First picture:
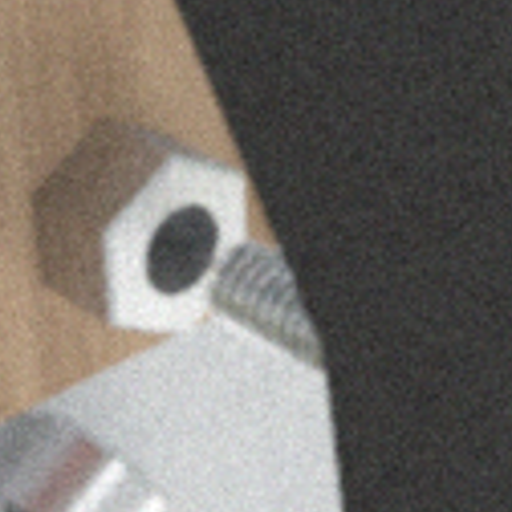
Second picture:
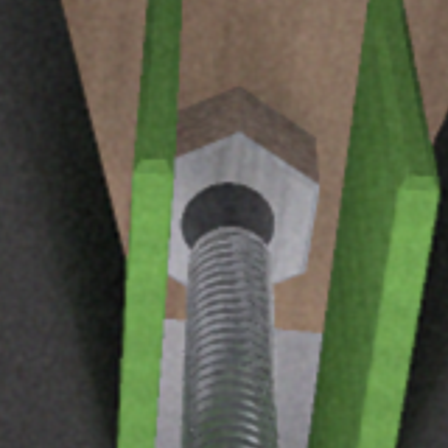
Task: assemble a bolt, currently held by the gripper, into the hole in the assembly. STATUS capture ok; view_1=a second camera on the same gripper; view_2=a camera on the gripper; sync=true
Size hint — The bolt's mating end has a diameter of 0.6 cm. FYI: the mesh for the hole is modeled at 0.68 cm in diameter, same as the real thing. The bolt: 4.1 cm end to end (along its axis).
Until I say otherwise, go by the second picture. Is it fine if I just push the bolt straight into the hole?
Yes. It's lined up and straight, so push it straight in.

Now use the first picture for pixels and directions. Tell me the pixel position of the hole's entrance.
(182, 250)

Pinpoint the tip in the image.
(235, 279)

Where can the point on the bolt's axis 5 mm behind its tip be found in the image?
(288, 308)

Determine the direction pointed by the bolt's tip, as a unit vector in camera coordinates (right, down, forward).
[-0.76, -0.44, 0.48]

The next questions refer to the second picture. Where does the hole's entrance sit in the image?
(227, 224)

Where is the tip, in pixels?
(230, 262)

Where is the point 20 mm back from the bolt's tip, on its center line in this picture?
(229, 430)

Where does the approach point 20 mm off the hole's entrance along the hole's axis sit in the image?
(228, 381)

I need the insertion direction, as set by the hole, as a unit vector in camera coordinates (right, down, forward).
[0.05, -0.63, 0.77]

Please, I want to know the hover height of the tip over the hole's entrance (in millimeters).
5.1 mm

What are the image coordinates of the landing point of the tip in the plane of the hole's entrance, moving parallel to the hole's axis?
(229, 225)

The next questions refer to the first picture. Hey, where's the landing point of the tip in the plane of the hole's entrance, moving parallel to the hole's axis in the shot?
(184, 250)
